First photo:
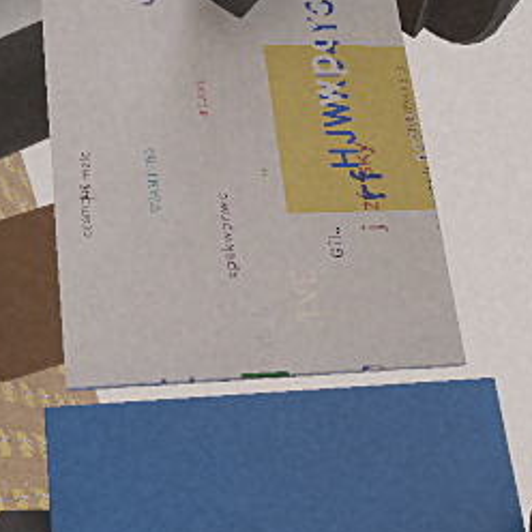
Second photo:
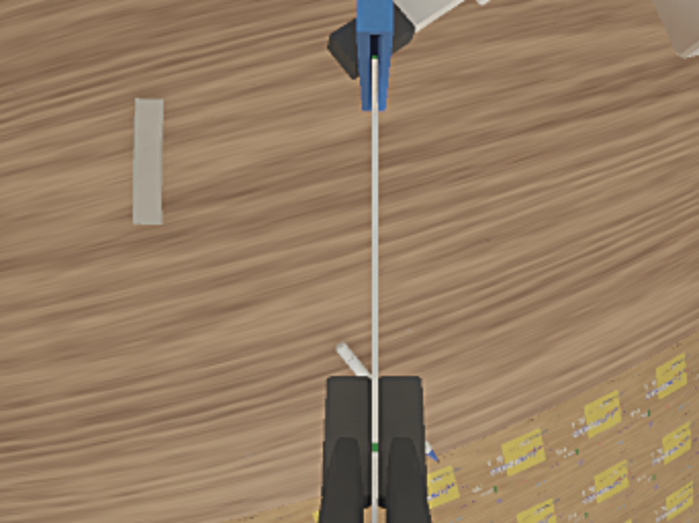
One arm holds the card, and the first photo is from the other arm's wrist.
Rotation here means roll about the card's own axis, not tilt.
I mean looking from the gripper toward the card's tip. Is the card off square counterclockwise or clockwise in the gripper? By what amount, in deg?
0 degrees
